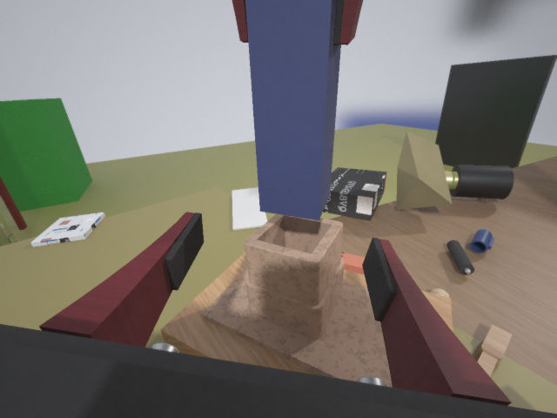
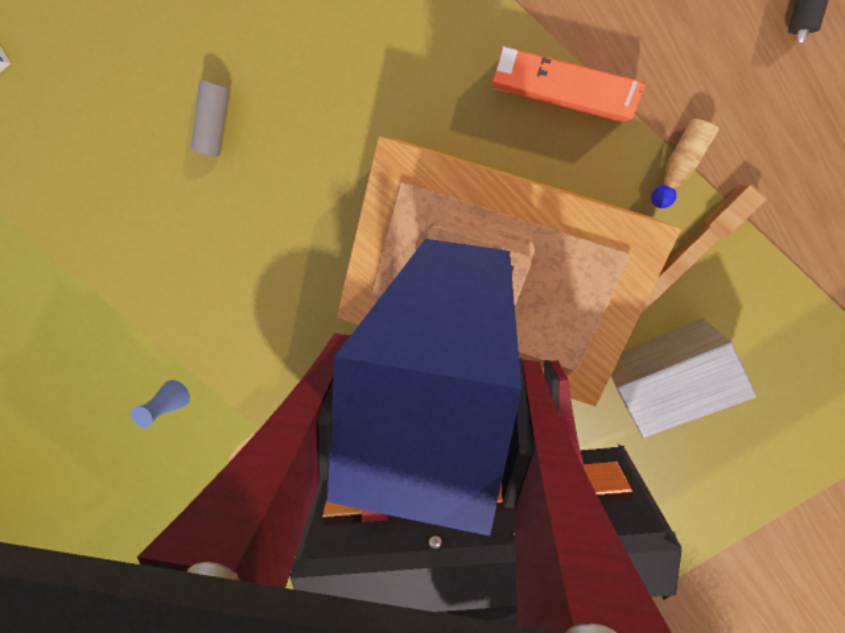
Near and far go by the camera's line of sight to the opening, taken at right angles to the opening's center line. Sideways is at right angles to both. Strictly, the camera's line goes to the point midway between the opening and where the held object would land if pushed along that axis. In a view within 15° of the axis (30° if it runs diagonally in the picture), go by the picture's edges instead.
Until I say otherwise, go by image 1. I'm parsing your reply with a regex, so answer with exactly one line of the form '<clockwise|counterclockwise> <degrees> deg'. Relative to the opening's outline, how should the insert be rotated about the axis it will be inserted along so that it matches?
clockwise 9 deg

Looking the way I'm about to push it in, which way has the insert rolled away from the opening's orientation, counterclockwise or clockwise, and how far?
Counterclockwise, 9°.

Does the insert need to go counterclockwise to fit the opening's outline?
No

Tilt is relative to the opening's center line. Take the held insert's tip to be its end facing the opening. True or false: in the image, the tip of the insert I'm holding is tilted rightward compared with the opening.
False

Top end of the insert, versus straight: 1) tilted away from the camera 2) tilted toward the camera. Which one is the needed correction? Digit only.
1

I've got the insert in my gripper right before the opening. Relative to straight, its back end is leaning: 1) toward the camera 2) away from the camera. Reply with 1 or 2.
1

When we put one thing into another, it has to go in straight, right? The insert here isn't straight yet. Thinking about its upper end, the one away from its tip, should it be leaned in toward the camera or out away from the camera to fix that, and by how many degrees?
Out away from the camera, 3 degrees.

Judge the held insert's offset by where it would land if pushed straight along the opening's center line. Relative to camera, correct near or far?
Near

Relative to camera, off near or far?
Far

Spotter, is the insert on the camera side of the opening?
No

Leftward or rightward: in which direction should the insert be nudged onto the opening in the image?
Leftward

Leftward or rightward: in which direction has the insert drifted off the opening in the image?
Rightward

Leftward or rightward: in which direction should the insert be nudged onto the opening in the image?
Leftward
